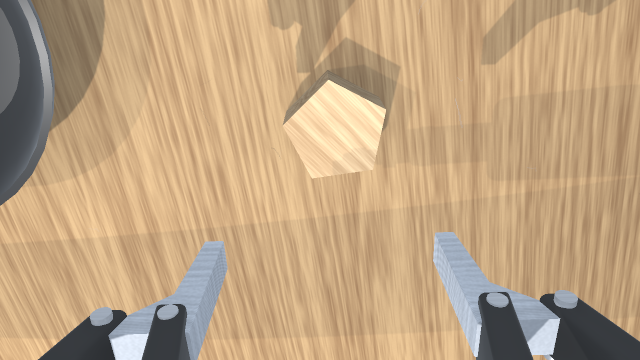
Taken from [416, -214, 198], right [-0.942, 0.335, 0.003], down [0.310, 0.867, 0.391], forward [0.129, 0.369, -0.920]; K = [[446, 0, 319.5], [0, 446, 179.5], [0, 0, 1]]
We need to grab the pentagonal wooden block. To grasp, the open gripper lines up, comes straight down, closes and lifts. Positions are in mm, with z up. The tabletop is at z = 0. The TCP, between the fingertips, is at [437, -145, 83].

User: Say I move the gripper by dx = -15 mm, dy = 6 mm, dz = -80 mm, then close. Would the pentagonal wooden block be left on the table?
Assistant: Yes
